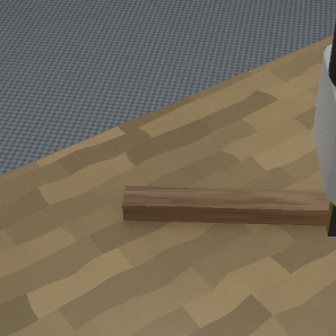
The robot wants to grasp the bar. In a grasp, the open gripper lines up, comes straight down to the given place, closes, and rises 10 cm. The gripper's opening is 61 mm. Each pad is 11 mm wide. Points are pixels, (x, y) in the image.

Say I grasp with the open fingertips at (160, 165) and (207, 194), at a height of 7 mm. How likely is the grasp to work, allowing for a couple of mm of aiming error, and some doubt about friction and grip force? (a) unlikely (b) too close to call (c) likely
a
